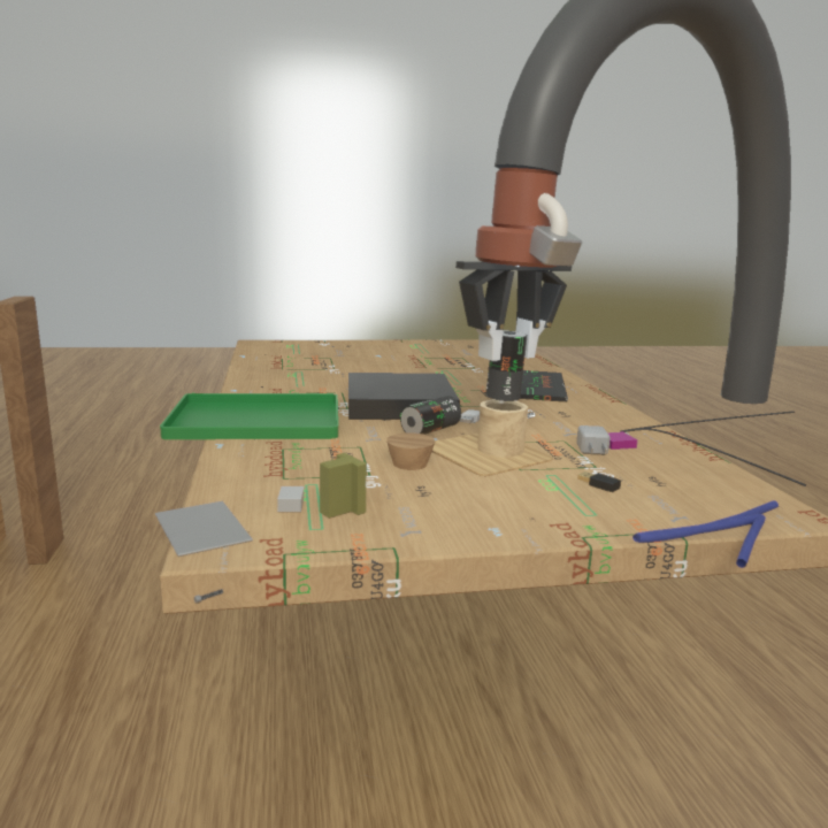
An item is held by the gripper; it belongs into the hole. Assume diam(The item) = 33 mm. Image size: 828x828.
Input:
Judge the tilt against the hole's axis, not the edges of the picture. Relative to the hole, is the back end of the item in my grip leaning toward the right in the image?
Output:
Yes

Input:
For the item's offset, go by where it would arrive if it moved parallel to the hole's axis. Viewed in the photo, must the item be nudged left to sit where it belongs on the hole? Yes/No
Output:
No
